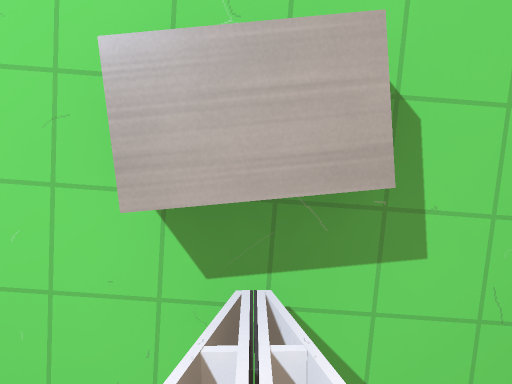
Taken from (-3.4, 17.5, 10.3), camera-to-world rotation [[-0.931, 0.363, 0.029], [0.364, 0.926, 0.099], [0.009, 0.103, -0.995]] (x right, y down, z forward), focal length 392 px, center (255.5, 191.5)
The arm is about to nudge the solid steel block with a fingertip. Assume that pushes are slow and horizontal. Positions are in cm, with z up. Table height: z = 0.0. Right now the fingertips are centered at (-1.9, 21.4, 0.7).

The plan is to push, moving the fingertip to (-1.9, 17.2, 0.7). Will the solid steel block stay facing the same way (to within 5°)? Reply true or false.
false

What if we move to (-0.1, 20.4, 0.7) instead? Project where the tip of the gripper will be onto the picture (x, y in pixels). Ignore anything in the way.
(173, 306)
